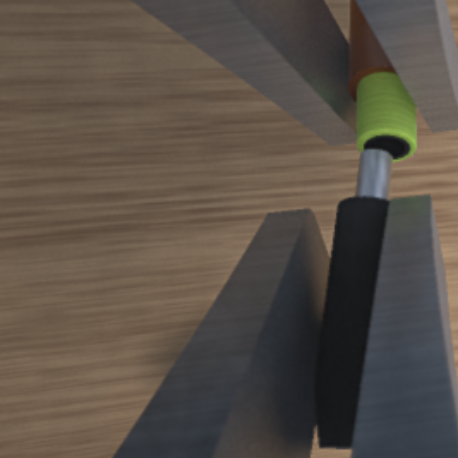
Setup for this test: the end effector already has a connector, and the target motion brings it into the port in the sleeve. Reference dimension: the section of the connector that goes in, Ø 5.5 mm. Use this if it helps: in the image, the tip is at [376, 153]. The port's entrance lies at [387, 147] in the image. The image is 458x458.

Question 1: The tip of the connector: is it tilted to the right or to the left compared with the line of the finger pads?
right
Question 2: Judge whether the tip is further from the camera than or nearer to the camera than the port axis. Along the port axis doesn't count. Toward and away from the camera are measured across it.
further
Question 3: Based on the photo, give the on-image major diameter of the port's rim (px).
36 px
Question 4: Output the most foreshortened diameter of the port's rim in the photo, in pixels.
19 px
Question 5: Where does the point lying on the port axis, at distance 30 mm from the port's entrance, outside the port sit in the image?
[389, 317]
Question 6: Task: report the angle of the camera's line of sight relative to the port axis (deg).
57 deg
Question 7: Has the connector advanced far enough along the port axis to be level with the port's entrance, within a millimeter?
yes
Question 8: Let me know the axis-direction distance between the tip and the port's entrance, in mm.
0 mm
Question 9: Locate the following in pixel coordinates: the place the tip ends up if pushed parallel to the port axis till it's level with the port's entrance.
[376, 151]
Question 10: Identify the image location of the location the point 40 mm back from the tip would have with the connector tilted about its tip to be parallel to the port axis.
[377, 389]
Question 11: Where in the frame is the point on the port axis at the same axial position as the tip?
[387, 149]
